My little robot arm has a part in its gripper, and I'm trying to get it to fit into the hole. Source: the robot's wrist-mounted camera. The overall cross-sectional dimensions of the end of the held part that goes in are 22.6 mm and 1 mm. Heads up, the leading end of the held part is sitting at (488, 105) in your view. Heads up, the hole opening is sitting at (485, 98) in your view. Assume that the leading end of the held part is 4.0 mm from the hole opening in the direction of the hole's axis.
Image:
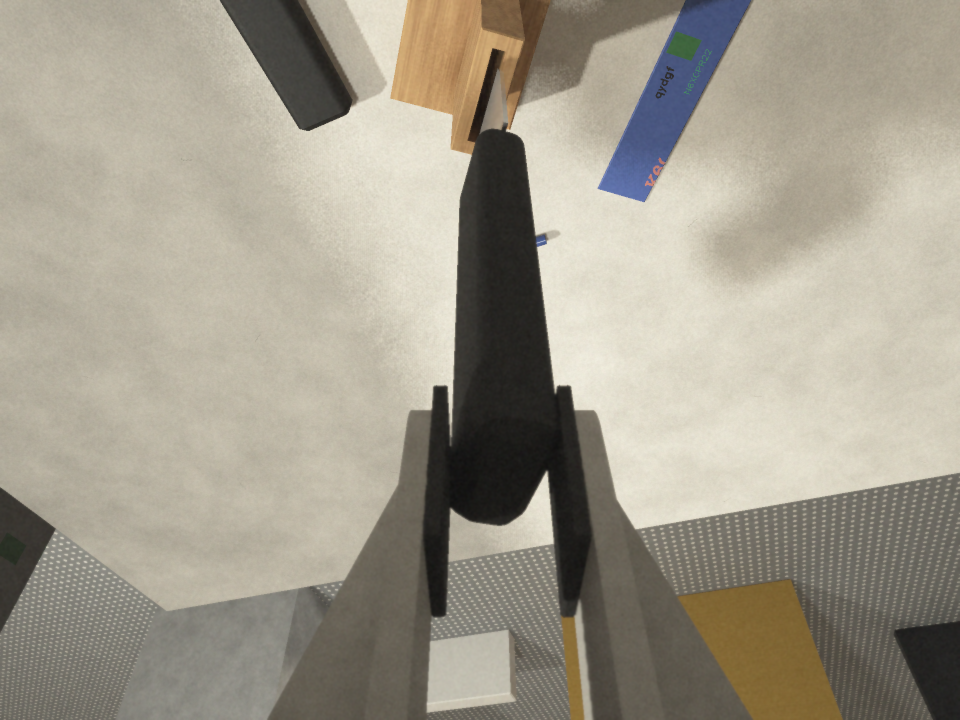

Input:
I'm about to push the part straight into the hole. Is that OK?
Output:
Yes. It's lined up and straight, so guide it straight in.
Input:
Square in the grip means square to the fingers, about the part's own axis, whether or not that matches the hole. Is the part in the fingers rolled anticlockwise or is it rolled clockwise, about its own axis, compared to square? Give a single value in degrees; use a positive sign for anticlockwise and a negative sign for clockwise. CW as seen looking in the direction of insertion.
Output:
-15.1
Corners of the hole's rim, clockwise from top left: (492, 47), (505, 51), (479, 143), (467, 140)
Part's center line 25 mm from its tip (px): (490, 147)
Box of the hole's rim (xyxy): [467, 47, 505, 143]
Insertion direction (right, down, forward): [0.00, -0.68, 0.73]
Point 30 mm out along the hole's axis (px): (486, 149)
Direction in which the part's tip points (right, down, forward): [-0.01, -0.67, 0.74]
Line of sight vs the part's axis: 21.5 deg
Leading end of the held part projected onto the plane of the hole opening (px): (488, 98)
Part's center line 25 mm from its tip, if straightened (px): (489, 148)
